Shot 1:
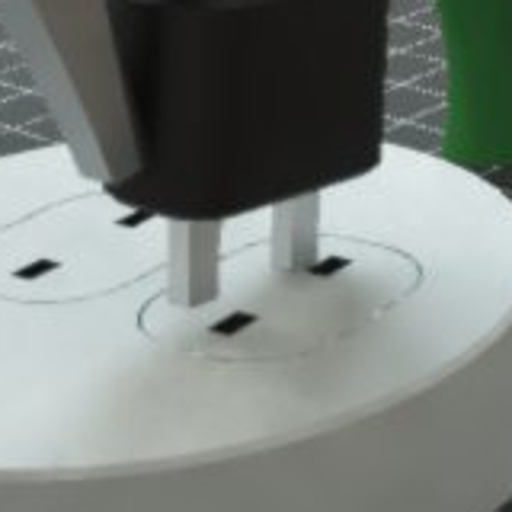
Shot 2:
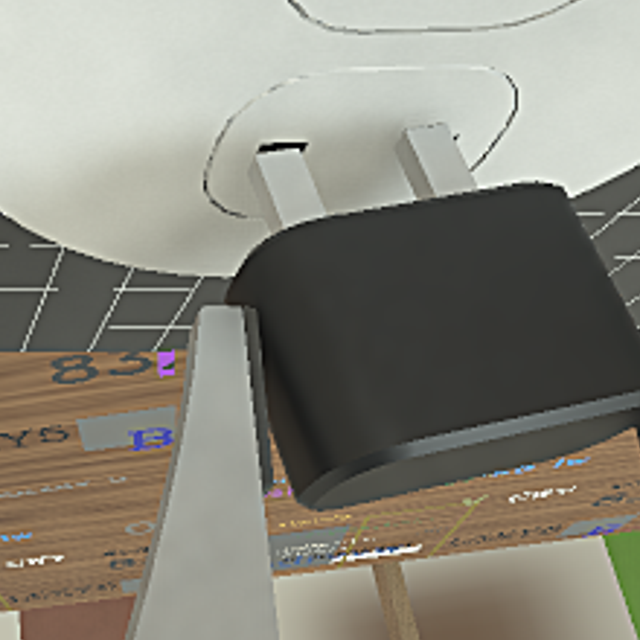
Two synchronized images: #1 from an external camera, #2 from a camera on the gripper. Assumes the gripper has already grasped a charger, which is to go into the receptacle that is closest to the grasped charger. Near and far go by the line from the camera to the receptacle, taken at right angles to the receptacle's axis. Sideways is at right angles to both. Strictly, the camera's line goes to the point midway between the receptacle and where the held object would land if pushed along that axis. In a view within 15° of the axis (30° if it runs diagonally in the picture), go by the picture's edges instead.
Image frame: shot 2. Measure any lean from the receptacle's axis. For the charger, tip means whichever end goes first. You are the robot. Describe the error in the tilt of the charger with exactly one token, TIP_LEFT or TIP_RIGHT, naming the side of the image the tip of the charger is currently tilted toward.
TIP_LEFT
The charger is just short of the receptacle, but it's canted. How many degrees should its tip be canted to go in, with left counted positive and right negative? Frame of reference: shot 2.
-6°
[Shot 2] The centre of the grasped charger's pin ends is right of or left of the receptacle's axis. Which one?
left
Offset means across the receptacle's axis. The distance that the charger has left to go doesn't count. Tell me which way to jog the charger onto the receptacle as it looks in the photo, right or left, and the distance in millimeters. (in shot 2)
Right, 1.0 millimeters
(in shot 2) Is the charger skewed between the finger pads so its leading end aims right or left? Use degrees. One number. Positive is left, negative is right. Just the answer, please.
+15
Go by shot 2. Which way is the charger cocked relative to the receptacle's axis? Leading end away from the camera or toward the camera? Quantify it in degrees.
toward, 6 degrees
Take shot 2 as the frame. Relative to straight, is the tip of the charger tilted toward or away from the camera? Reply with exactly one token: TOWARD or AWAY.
TOWARD
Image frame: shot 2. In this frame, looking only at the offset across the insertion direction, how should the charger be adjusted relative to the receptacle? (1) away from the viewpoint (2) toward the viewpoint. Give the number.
1
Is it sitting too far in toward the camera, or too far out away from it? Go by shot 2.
Too far in toward the camera
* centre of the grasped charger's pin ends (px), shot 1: (245, 283)
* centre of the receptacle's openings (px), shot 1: (282, 293)
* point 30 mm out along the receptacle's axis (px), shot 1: (263, 102)
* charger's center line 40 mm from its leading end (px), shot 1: (251, 15)
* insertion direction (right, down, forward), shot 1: [0.03, 0.92, 0.40]
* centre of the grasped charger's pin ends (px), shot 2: (346, 145)
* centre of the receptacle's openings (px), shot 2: (355, 150)
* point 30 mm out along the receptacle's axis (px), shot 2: (409, 337)
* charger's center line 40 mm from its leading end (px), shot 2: (462, 410)
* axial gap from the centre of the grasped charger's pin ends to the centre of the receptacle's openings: 2.2 mm
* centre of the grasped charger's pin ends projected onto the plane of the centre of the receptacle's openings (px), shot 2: (342, 132)
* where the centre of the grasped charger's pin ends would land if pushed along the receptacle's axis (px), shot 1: (246, 297)
